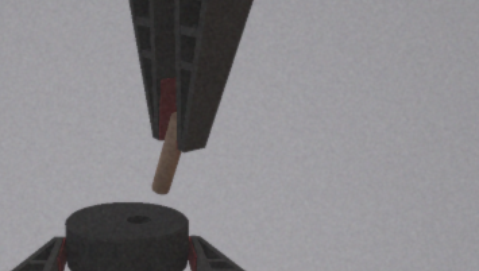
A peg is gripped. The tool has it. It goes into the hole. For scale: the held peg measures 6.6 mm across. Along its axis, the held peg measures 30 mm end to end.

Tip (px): (160, 188)
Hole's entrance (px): (138, 219)
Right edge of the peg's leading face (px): (169, 189)
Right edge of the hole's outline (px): (151, 219)
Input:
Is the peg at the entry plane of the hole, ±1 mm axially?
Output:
No
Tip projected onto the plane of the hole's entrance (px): (160, 215)
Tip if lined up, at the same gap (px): (138, 192)
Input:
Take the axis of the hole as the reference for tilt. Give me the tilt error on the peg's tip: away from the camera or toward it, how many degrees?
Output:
Away from the camera, 26.4°
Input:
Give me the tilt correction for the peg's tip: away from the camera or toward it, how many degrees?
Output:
Toward the camera, 26.4°
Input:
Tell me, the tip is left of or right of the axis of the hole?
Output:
Right
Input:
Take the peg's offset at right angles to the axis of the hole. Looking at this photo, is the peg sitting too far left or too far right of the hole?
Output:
It's sitting too far right.
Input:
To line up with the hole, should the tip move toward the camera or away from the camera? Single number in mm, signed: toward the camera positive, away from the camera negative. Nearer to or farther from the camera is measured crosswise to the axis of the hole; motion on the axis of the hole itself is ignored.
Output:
+5.6
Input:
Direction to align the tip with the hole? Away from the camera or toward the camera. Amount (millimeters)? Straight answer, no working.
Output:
5.6 mm toward
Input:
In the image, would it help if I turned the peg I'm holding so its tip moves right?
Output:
Yes
